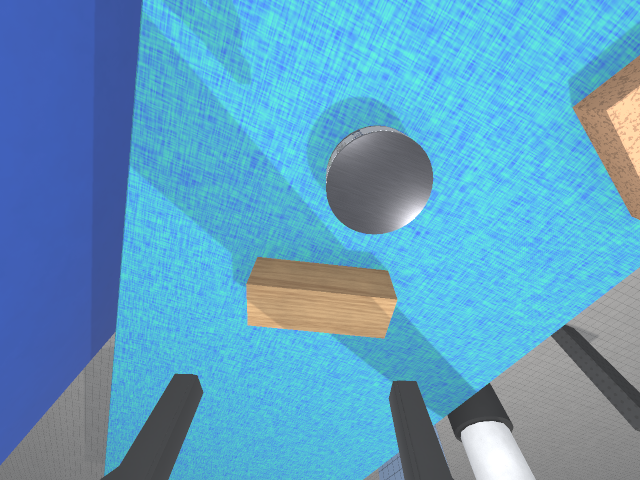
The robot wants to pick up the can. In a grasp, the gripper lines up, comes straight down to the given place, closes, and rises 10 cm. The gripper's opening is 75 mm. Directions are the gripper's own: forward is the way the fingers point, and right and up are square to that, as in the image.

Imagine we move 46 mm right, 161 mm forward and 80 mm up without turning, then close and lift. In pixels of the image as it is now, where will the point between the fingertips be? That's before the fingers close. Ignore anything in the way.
(374, 121)

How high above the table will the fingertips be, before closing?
20 mm

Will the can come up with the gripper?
No.
